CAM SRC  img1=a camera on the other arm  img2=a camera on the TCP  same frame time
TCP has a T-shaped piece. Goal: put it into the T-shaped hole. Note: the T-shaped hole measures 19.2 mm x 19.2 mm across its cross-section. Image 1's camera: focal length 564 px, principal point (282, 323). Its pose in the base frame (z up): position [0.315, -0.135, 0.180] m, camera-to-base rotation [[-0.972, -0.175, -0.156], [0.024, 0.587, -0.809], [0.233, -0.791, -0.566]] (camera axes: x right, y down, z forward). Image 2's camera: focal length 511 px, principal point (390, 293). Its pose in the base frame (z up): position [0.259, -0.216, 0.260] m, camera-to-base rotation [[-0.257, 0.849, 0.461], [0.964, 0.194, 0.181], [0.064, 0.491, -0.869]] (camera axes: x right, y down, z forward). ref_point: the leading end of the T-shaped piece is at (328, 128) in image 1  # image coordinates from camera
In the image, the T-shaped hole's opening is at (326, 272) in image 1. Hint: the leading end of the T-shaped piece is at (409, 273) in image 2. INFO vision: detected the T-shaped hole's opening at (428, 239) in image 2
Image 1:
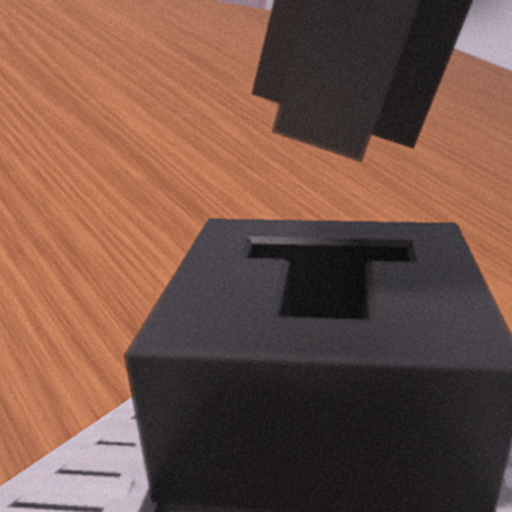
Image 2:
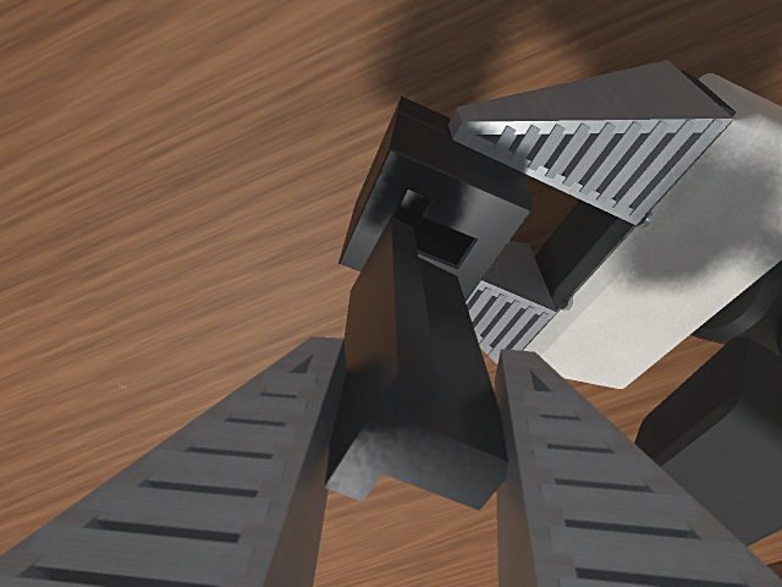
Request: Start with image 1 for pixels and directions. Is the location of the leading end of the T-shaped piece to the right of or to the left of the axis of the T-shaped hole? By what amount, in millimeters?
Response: left, 0.2 mm
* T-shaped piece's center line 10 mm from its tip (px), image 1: (361, 22)
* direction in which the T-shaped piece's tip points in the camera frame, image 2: [-0.01, -0.44, 0.90]
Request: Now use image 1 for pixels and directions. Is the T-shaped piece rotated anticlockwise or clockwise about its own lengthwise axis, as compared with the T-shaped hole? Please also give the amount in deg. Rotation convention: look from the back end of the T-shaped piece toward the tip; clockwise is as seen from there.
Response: clockwise, 4.8 deg
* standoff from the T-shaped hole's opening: 14.5 mm
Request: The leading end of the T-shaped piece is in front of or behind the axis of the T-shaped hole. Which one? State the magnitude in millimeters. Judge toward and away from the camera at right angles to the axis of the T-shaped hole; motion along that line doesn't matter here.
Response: behind, 3.7 mm
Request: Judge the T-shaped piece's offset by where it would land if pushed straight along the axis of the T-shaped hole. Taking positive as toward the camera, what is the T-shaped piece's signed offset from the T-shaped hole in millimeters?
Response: -3.7 mm
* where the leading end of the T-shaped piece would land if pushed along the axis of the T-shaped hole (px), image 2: (414, 234)
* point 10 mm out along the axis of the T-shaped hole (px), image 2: (426, 265)
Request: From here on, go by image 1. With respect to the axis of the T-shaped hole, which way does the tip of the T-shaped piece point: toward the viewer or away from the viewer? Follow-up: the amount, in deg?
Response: away, 0.3 deg
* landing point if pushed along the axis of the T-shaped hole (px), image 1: (325, 258)
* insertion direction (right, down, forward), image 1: [0.02, 0.86, 0.50]
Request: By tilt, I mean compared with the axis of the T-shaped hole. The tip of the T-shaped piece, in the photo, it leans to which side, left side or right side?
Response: left
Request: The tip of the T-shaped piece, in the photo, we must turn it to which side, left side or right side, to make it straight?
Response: right
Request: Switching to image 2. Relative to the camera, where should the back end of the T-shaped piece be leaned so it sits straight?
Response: Away from the camera
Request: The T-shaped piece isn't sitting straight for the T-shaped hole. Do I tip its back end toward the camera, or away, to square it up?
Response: Away
